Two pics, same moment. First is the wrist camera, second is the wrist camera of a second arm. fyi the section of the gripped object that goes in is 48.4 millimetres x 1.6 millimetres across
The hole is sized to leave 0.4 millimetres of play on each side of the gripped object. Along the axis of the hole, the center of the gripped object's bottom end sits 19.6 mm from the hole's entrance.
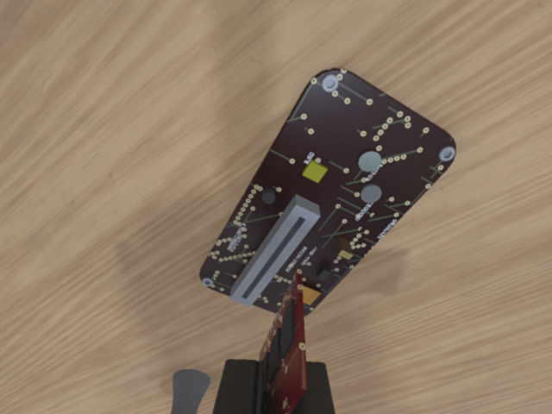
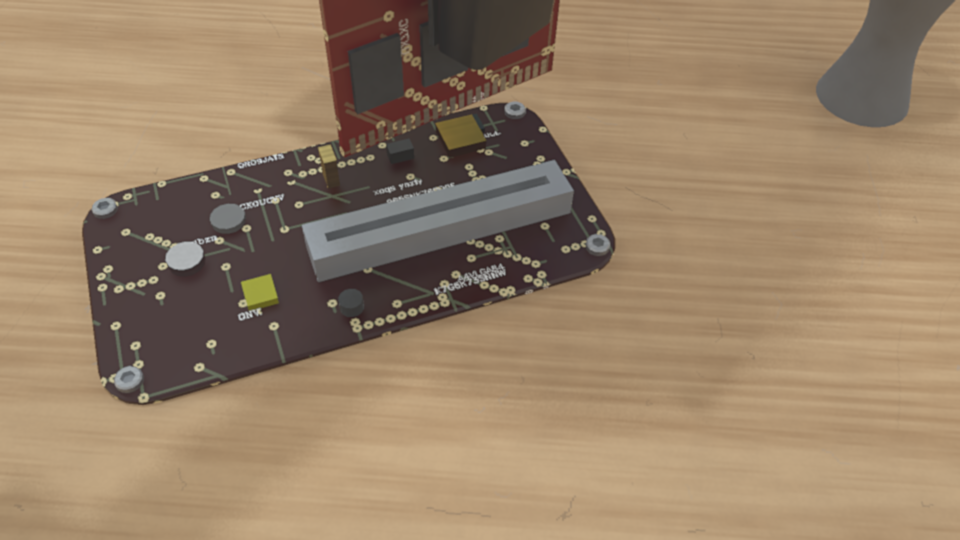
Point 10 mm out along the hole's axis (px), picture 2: (439, 173)

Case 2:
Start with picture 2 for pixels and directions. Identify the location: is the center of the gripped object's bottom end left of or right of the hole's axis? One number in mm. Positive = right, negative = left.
2.5
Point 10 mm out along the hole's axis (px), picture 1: (269, 280)
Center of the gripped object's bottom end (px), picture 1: (278, 315)
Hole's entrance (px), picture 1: (270, 261)

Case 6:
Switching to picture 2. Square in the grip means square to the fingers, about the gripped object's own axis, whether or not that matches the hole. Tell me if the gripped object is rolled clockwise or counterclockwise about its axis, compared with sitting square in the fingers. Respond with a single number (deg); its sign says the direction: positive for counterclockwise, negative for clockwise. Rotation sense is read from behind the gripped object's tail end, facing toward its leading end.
-15.0

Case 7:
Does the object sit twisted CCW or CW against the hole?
It sits twisted 12.7° CCW.
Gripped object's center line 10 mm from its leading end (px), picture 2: (451, 69)
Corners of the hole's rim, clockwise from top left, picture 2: (324, 233), (545, 175), (550, 183), (327, 241)
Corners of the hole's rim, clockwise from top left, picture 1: (299, 216), (305, 219), (246, 299), (241, 297)
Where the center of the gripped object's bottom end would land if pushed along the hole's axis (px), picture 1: (279, 275)
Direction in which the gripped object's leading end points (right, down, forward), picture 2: [-0.02, 0.63, 0.78]
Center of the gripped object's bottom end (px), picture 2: (451, 110)

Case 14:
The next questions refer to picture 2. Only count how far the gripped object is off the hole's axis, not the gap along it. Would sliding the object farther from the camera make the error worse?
Yes

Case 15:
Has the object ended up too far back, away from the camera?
Yes
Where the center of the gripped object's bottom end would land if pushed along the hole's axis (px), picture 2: (452, 180)
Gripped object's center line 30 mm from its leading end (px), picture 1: (275, 404)
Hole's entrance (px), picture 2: (440, 207)

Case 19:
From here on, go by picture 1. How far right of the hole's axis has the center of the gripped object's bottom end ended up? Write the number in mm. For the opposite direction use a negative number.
3.7

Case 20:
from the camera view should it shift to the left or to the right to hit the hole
to the left
